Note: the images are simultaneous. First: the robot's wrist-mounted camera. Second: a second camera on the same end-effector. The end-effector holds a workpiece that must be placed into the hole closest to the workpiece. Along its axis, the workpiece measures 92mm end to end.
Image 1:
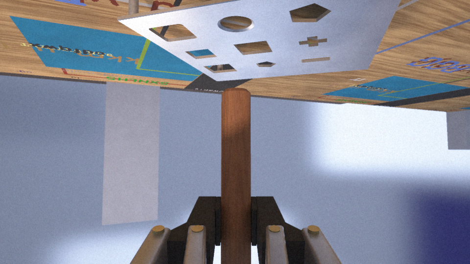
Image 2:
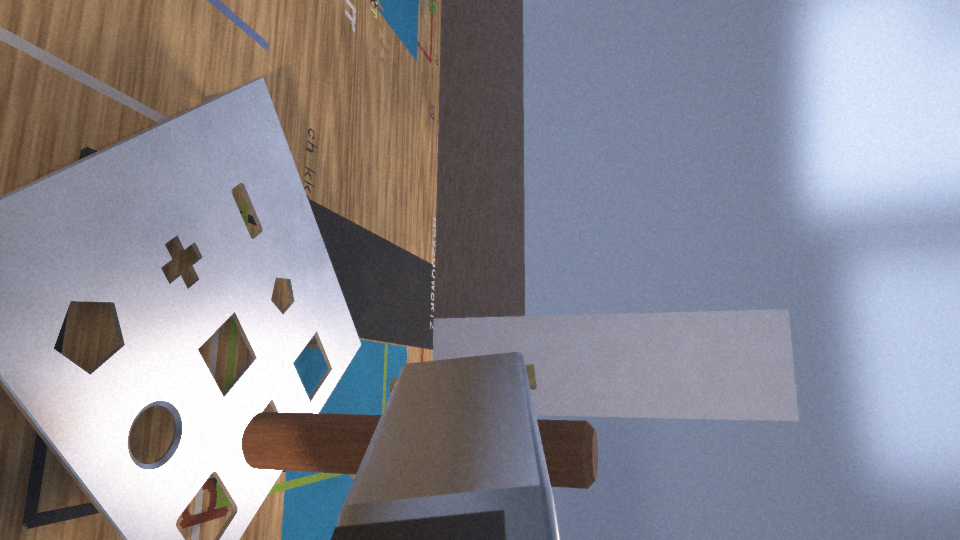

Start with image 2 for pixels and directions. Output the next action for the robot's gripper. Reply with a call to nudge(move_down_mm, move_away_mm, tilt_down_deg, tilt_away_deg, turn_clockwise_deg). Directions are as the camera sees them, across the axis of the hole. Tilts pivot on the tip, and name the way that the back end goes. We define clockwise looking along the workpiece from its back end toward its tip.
nudge(-0.3, 0.5, 0, 0, 0)
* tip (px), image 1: (236, 90)
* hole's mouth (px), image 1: (236, 24)
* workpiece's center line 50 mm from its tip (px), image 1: (236, 188)
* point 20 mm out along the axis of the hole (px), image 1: (236, 62)
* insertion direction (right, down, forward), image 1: [0.00, -1.00, 0.07]
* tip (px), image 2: (255, 439)
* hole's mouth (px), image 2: (156, 434)
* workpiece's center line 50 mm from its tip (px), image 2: (424, 447)
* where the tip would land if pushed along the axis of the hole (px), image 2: (155, 435)
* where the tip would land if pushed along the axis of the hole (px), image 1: (236, 24)

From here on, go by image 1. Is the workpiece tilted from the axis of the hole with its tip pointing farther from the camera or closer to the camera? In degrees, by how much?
0°
